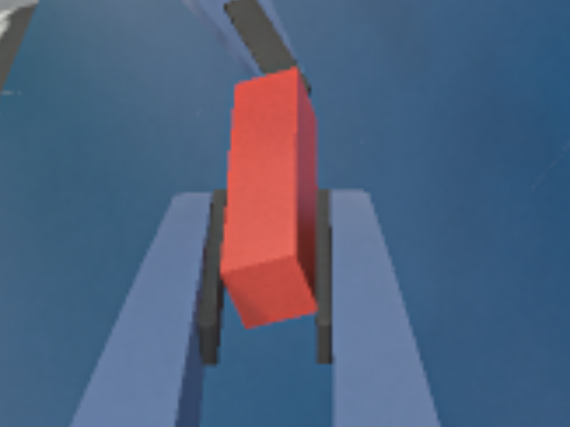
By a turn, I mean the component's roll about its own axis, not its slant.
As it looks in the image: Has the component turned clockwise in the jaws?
no
